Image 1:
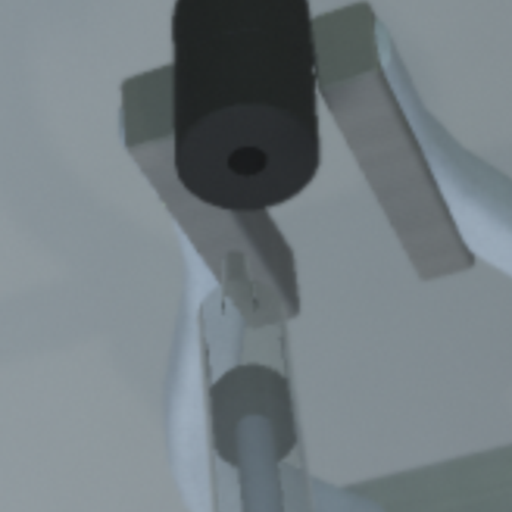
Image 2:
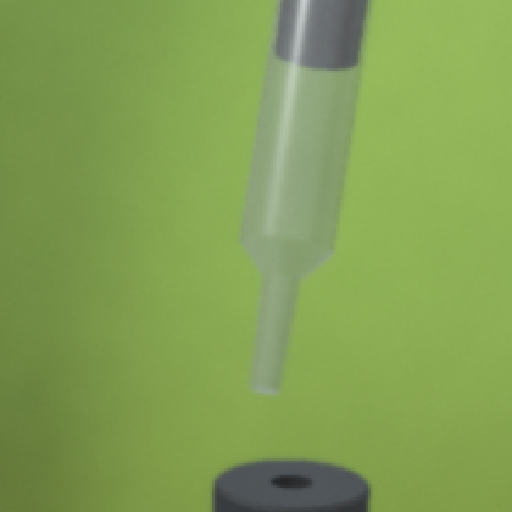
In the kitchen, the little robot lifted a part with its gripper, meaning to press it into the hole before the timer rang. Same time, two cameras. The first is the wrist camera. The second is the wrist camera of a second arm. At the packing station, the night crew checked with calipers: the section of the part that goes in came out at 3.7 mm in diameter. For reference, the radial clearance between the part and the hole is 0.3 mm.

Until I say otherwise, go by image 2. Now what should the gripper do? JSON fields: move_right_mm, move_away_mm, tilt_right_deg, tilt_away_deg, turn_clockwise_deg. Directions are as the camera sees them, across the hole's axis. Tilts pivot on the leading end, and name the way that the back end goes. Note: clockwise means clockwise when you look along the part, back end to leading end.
{"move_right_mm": 3.0, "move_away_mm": 4.2, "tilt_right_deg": -7, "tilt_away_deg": -21, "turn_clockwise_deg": 0}
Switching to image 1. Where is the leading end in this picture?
(234, 263)
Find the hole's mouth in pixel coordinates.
(247, 161)
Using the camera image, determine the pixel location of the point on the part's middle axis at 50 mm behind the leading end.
(261, 493)
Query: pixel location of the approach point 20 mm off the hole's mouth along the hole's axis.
(253, 295)
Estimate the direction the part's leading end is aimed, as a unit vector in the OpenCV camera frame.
[0.02, -0.53, 0.85]
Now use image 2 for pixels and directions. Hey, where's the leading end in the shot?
(264, 390)
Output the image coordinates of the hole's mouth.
(291, 482)
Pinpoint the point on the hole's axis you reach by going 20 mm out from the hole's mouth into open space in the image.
(298, 286)
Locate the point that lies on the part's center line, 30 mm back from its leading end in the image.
(312, 82)
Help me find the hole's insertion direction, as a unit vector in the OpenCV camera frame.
[0.00, 0.92, 0.39]
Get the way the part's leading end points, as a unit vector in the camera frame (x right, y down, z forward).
[-0.15, 0.99, 0.04]
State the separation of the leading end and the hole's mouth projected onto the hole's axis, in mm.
10.6 mm
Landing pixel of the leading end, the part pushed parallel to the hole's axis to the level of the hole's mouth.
(261, 494)
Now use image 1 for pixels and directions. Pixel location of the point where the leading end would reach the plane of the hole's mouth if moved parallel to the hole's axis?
(232, 193)
